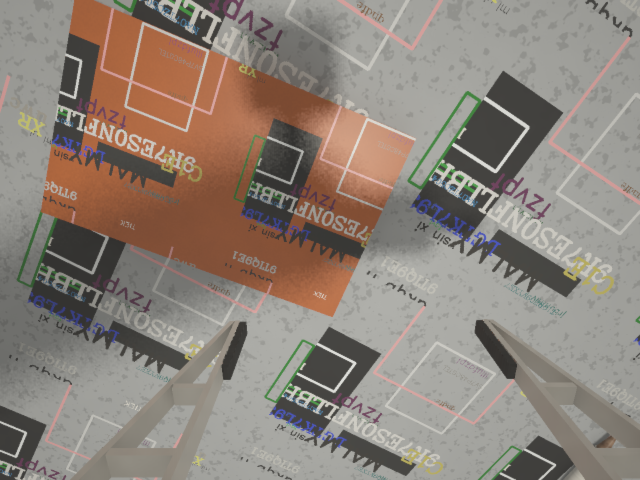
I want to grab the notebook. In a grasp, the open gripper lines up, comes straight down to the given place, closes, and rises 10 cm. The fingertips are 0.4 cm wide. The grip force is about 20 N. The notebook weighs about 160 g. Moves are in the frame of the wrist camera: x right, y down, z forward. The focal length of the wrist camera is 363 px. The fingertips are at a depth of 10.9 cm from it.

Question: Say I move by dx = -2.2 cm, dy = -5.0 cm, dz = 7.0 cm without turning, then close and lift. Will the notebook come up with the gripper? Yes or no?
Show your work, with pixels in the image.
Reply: Open fingertips: (232, 192) and (369, 191)
Their height above the table: 0.6 cm
Way in: a finger hits the notebook at (374, 189).
Answer: No
